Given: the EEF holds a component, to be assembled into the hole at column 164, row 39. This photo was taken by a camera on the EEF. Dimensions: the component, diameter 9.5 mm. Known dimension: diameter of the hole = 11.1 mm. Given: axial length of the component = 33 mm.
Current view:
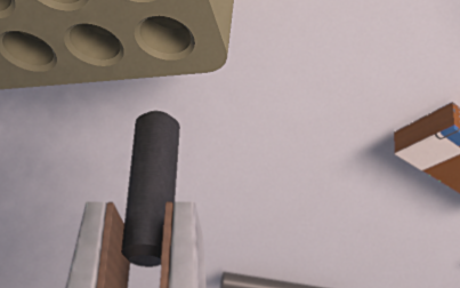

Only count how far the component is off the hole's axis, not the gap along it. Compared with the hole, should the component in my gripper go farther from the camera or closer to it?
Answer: It should go closer to the camera.
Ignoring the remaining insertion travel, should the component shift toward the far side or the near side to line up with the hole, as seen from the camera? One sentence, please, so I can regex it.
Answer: It should shift toward the near side.
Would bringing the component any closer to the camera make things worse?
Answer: No
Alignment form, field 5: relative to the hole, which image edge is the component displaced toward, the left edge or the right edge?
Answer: Right edge
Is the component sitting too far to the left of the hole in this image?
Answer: No
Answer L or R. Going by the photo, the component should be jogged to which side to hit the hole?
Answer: L
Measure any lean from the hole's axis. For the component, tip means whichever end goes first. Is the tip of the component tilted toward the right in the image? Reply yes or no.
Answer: no
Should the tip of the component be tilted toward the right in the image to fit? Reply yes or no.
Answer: yes
